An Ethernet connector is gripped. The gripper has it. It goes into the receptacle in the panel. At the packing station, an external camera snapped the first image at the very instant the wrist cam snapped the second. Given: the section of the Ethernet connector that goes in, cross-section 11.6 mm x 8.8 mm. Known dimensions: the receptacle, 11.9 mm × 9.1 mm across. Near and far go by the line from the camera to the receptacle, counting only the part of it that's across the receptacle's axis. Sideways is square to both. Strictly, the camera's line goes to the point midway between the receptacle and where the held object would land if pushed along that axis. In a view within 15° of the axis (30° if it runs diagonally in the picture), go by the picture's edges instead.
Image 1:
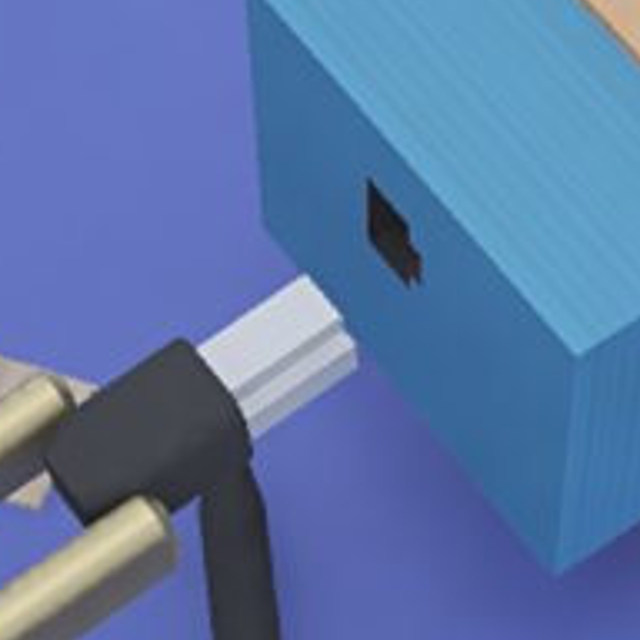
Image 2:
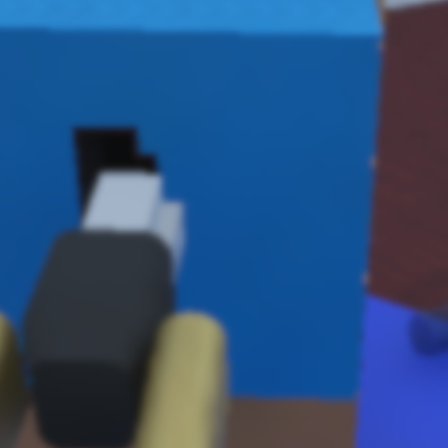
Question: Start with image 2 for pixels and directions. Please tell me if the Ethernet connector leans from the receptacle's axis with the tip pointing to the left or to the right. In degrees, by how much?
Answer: Left, 3°
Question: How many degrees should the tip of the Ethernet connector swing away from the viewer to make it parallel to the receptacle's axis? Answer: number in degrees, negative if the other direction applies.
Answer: 4
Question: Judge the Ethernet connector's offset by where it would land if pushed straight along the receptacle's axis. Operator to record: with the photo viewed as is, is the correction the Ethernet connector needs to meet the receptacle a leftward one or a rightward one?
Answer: Leftward
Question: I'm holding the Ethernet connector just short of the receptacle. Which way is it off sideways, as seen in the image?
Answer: Right.
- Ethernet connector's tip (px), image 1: (328, 320)
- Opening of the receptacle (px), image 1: (388, 233)
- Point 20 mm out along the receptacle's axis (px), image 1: (241, 322)
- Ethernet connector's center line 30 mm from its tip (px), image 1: (105, 473)
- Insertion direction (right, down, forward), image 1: [0.81, -0.51, 0.27]
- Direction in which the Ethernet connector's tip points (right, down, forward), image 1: [0.80, -0.56, 0.20]
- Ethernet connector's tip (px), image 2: (135, 219)
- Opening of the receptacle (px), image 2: (109, 177)
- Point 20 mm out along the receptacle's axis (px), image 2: (76, 244)
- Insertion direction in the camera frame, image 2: [0.04, -0.54, 0.84]
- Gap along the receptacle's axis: 11.8 mm
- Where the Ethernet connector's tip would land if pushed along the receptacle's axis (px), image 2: (149, 182)
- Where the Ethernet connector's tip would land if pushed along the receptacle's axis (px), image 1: (415, 266)
